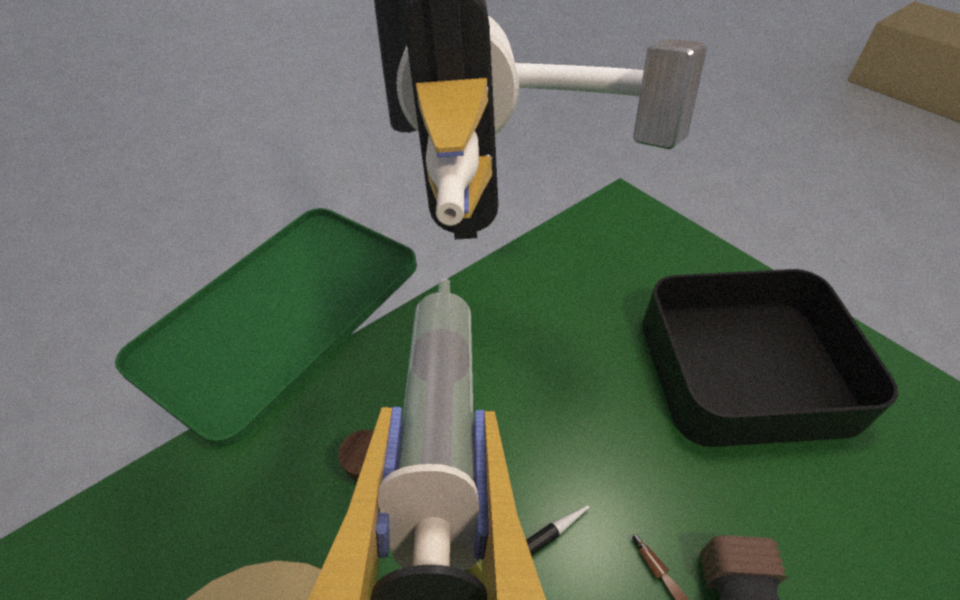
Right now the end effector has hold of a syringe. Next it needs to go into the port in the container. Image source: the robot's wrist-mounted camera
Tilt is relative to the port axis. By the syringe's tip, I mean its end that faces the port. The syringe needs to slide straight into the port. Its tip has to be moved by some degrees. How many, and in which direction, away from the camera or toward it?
5 degrees, toward the camera.
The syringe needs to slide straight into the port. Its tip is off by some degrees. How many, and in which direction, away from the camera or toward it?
5 degrees, away from the camera.
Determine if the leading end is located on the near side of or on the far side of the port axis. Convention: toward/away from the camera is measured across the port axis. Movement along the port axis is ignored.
far side
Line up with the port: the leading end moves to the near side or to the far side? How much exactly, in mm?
11 mm to the near side
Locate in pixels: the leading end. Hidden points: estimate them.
(444, 282)
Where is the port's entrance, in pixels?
(449, 214)
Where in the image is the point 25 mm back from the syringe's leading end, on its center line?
(442, 326)
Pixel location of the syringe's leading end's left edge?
(439, 282)
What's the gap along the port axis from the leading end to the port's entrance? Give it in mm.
27 mm
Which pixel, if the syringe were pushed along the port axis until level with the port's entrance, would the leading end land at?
(446, 239)
